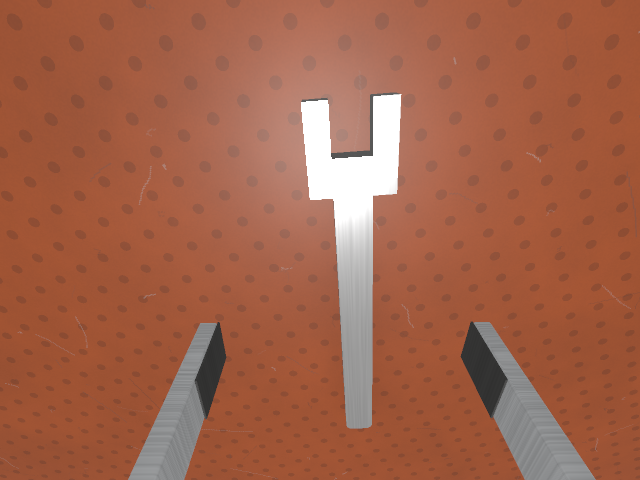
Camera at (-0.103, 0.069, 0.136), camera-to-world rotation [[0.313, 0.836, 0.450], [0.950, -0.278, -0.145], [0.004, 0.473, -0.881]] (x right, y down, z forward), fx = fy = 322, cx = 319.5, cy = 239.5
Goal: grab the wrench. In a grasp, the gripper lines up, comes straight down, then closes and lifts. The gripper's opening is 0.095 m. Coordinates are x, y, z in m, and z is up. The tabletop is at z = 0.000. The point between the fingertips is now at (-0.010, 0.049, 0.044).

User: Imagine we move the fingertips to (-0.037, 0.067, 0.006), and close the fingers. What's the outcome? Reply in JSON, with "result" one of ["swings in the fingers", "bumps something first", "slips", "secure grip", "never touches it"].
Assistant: {"result": "secure grip"}

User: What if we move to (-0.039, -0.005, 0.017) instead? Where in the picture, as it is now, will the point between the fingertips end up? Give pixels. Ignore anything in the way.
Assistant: (206, 279)

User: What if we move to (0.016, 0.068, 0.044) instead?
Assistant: (404, 371)
